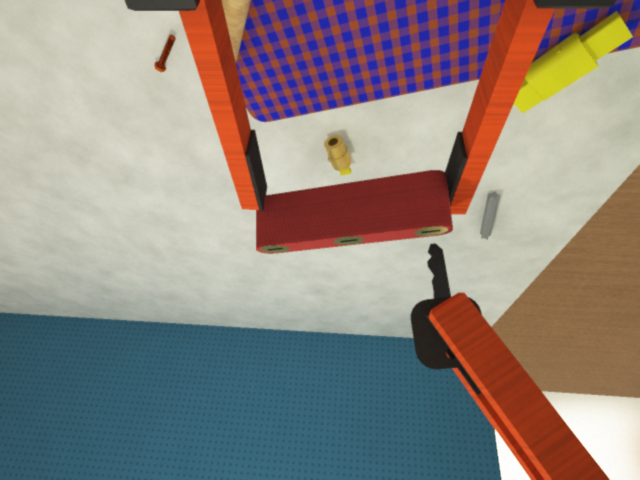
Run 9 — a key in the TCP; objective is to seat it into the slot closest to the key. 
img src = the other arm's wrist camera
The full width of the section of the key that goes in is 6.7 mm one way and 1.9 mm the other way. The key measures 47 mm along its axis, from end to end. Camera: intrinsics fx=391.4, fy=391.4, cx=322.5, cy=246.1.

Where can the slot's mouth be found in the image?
(431, 231)
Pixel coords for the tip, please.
(432, 243)
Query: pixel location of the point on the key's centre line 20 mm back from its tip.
(441, 294)
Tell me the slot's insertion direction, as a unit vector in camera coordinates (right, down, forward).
[-0.04, -0.97, 0.25]
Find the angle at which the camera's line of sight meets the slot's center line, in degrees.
74.6
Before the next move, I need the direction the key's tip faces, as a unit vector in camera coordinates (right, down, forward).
[-0.10, -0.97, 0.23]
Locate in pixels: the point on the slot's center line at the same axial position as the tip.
(432, 240)
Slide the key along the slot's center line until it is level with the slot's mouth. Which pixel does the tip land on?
(431, 235)
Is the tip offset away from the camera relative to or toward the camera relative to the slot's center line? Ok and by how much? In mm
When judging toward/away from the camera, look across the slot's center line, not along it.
5.7 mm away
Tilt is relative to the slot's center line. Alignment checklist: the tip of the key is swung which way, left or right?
left
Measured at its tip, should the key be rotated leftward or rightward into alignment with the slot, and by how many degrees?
Rightward, 3.0°
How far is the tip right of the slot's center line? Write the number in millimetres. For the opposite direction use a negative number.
0.1
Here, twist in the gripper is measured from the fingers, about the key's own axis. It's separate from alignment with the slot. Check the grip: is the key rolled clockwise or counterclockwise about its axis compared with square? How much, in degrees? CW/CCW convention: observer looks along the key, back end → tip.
8.6 degrees counterclockwise
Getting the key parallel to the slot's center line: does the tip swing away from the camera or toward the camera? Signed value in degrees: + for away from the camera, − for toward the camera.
2.1
